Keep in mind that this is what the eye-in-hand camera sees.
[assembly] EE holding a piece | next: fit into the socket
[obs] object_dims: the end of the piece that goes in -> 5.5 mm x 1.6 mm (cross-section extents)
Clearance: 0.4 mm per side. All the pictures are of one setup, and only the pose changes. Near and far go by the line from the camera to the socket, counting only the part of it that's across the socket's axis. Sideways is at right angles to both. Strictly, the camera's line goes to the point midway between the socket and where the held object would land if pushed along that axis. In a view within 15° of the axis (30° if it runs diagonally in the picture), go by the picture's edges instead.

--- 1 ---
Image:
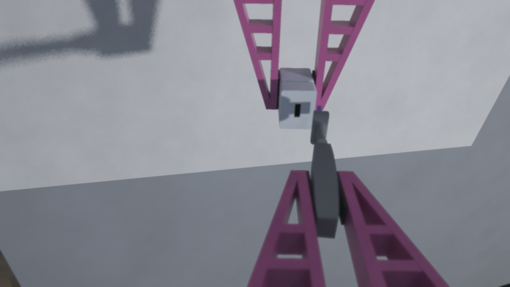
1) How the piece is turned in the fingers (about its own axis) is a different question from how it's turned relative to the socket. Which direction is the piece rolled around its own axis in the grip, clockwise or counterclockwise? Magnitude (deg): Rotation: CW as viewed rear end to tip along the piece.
0.0°
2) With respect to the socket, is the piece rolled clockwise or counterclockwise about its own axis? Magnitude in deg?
0.0°
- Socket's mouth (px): (297, 110)
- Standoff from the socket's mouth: 3.0 mm

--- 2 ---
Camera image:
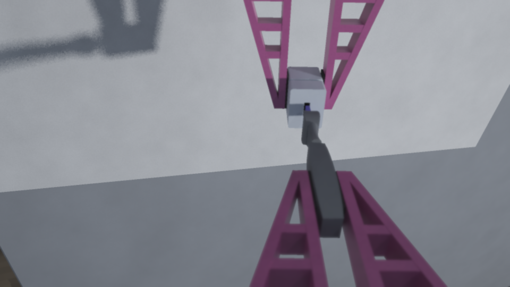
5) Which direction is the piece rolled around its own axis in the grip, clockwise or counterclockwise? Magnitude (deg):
0.0°
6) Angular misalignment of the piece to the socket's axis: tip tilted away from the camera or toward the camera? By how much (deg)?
0.0°
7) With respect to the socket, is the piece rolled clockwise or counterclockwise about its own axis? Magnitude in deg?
0.0°
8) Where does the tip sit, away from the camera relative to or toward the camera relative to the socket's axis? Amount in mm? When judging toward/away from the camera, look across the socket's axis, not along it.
0.0 mm
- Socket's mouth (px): (306, 109)
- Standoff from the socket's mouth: 1.7 mm

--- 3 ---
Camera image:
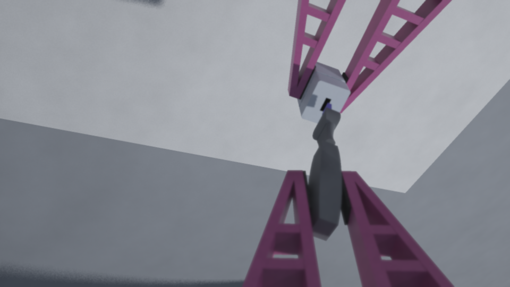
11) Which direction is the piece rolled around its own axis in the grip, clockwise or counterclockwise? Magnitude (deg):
Clockwise, 18.0°
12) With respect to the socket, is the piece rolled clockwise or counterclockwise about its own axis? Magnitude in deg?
Counterclockwise, 1.2°
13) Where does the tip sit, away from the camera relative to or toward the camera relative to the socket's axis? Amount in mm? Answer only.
Toward, 0.4 mm
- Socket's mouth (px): (325, 104)
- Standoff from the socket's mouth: 3.8 mm

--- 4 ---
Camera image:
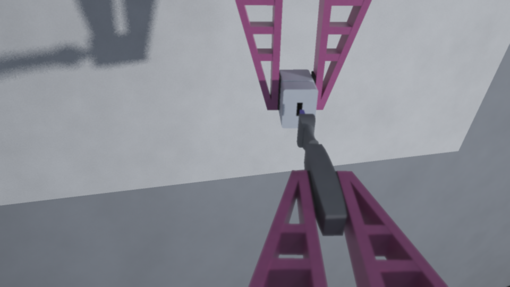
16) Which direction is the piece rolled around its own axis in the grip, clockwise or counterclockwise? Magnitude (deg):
Counterclockwise, 0.1°
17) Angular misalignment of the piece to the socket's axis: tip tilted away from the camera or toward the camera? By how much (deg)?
0.0°
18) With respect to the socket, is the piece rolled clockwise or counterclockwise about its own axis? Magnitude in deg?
0.0°
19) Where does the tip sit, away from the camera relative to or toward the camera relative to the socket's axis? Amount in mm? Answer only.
Toward, 0.2 mm
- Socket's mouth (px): (299, 109)
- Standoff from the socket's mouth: 5.8 mm

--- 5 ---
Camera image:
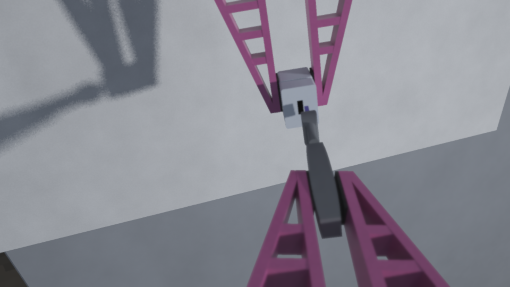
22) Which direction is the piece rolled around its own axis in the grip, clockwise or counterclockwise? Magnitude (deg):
Counterclockwise, 11.1°
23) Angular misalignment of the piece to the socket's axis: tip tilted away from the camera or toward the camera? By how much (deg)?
Toward, 3.9°
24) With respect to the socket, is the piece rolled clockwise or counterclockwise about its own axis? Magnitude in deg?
Counterclockwise, 1.3°
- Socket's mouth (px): (300, 107)
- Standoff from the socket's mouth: 4.4 mm

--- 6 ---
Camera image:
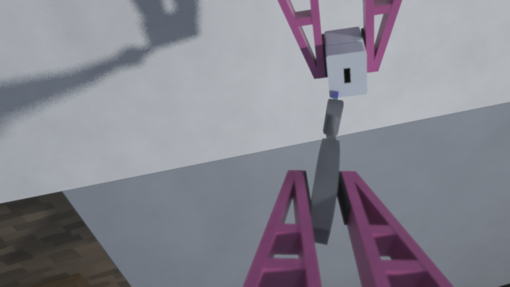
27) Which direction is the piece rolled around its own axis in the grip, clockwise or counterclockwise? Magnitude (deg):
Counterclockwise, 1.2°
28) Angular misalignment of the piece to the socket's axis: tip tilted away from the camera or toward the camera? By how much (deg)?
Toward, 4.0°
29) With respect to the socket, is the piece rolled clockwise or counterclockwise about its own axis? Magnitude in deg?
Clockwise, 11.6°
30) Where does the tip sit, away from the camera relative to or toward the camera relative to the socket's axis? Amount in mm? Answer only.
Away, 7.9 mm
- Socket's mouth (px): (347, 75)
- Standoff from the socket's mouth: 0.5 mm

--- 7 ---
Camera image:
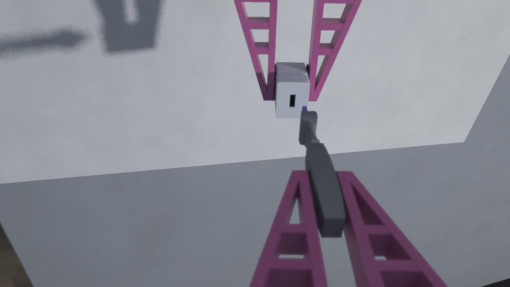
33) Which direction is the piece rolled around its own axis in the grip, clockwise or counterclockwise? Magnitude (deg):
0.0°
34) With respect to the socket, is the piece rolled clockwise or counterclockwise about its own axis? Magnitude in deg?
0.0°
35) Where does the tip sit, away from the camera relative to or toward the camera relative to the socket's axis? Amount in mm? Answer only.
Toward, 3.1 mm
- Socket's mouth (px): (292, 100)
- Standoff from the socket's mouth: 16.6 mm

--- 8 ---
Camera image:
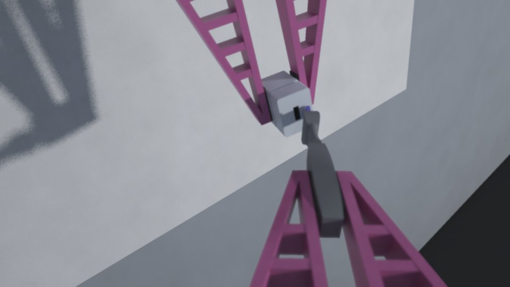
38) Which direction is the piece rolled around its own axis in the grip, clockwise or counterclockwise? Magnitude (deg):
0.0°
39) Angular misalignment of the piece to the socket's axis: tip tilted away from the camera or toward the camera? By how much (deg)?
Away, 12.5°
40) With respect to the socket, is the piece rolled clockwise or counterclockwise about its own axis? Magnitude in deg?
Clockwise, 13.8°
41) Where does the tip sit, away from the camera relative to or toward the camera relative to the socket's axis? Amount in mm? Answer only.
Away, 2.7 mm
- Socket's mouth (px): (296, 113)
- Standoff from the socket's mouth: 0.6 mm
